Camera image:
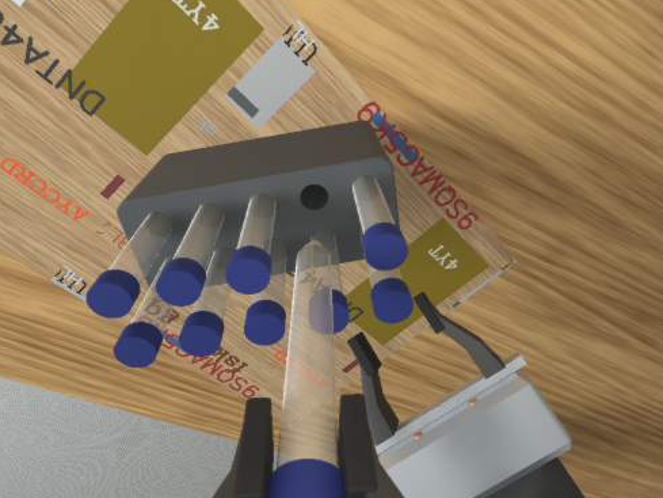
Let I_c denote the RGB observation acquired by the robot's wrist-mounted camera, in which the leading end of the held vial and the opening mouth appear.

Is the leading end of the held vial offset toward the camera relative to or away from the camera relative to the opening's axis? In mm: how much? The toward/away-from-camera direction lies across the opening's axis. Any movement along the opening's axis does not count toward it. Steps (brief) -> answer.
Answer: Leading end at (314, 243), opening at (314, 197)
Gap along the axis ≈ 39.5 mm
Pushed straight in, it lands at (312, 204)
Its miss has a component of 7.4 px away from the camera
Scale that way ≈ 1.72 px/mm
Offset = 7.4 / 1.72 = 4.3 mm
Answer: Away, 4.3 mm
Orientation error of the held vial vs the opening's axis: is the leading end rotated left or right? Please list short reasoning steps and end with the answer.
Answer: Leading end at (314, 243)
50 mm back along its center line: (312, 318)
If it were straight, that would be at (317, 318)
The difference has a component of 5.1 px left
At about 2.94 px/mm, that's 5.1 / 2.94 = 1.7 mm
Its rear end leans asin(1.7 / 50) = 2° that way, so its leading end points right
Answer: Right
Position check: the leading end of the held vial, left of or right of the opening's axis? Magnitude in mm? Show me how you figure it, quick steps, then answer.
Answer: Leading end at (314, 243), opening at (314, 197)
Gap along the axis ≈ 39.5 mm
Pushed straight in, it lands at (312, 204)
Its miss has a component of 1.8 px left
Scale that way ≈ 1.9 px/mm
Offset = 1.8 / 1.9 = 0.9 mm
Answer: Left, 0.9 mm
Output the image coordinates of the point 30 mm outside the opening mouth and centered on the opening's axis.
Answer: (315, 224)
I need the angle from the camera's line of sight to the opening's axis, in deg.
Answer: 25°
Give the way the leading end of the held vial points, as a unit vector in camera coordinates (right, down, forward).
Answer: [-0.04, -0.43, 0.90]
